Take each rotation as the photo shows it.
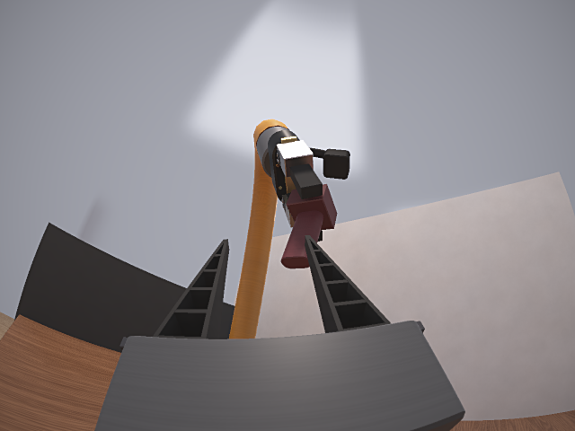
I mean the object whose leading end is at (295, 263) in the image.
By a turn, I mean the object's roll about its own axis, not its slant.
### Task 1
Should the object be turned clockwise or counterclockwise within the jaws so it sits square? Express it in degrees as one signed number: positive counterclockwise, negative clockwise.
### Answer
-17
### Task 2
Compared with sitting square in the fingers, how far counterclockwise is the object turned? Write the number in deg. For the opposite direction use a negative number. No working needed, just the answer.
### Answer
17
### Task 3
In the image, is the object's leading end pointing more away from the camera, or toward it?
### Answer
Toward
